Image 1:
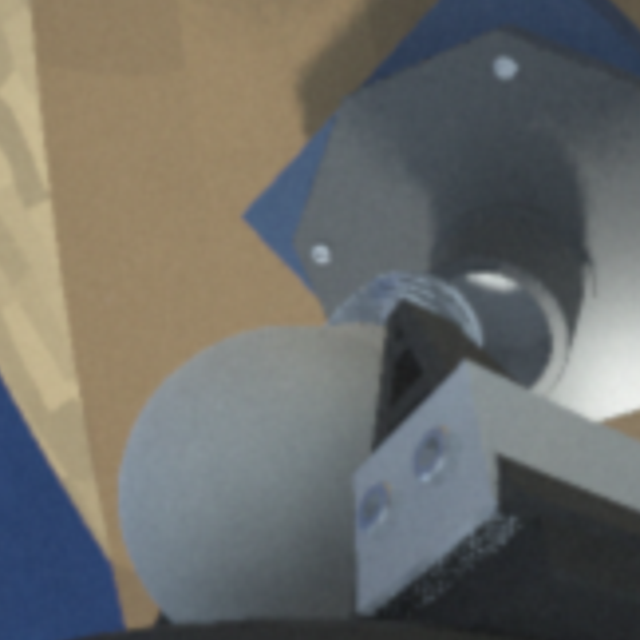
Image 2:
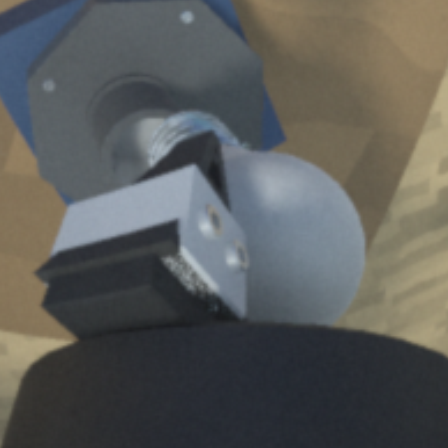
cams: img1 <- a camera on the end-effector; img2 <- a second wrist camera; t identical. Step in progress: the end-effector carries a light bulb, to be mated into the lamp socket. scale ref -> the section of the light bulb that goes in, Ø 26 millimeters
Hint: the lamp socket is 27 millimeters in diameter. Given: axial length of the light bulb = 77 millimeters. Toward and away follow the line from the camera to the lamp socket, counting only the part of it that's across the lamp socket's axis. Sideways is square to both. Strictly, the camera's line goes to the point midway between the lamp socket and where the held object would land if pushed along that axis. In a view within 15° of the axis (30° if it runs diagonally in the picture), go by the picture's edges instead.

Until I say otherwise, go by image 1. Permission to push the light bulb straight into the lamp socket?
No. Shift the light bulb 11 mm to the right. Then slide it straight in.
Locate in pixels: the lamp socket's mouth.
[481, 340]
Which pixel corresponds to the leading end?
[413, 335]
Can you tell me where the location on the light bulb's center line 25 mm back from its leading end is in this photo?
[369, 397]
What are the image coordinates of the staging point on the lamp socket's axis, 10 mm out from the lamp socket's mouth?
[470, 363]
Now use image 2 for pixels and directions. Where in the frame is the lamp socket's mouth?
[152, 156]
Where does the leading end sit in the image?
[187, 147]
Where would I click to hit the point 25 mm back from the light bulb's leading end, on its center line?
[215, 188]
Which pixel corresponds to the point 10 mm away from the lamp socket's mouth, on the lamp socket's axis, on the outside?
[159, 171]
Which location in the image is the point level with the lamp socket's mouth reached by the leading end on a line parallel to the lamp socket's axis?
[177, 132]
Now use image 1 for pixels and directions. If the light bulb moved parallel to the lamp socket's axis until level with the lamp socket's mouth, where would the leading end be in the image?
[429, 311]
